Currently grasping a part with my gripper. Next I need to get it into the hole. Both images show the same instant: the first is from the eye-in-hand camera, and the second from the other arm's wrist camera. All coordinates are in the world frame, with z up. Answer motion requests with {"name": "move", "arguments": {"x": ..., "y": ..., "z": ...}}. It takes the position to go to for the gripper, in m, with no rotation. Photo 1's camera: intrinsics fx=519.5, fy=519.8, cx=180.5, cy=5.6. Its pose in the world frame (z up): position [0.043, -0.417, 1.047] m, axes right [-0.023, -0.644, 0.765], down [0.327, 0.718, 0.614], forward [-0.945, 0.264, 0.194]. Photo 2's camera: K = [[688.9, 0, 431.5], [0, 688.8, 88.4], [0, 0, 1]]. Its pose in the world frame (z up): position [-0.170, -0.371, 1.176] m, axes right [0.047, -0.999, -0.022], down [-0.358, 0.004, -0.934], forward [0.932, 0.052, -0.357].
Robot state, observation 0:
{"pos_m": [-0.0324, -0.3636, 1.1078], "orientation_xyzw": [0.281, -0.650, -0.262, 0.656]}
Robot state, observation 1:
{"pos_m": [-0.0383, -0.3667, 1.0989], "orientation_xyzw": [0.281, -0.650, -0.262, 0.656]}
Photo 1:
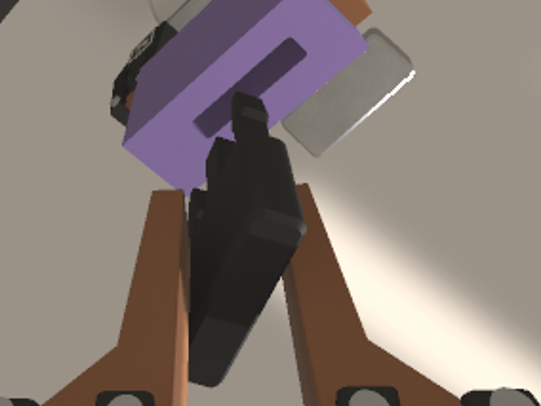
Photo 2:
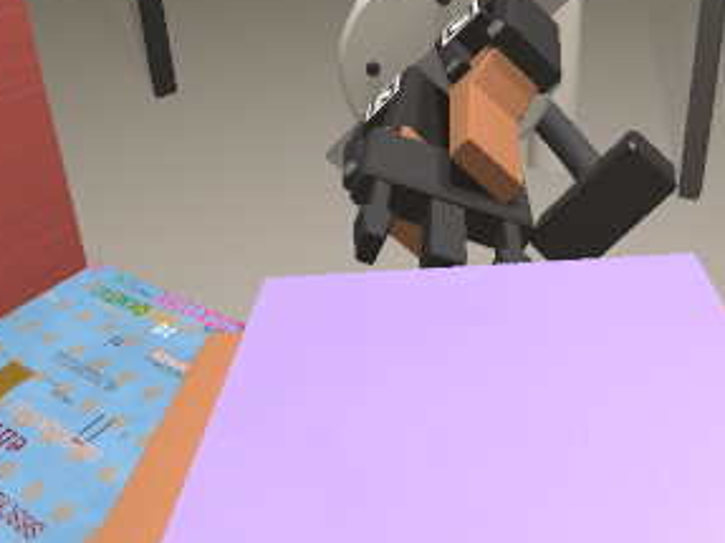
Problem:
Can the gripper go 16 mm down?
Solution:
{"name": "move", "arguments": {"x": -0.0383, "y": -0.3667, "z": 1.0829}}
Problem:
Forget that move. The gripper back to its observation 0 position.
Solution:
{"name": "move", "arguments": {"x": -0.0324, "y": -0.3636, "z": 1.1078}}
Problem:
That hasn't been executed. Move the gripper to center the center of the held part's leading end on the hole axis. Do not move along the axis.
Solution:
{"name": "move", "arguments": {"x": -0.0380, "y": -0.3763, "z": 1.0992}}
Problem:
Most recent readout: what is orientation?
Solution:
[0.281, -0.650, -0.262, 0.656]
